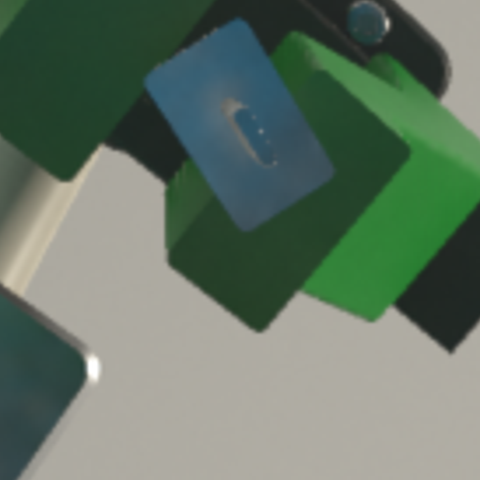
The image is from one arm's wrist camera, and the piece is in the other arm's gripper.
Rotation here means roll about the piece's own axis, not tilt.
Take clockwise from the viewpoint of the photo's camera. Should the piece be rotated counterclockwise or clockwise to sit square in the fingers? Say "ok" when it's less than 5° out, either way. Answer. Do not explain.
counterclockwise

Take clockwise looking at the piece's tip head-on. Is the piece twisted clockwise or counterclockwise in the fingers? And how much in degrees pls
18.6° clockwise

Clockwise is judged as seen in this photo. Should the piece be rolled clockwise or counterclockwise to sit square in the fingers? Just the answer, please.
counterclockwise
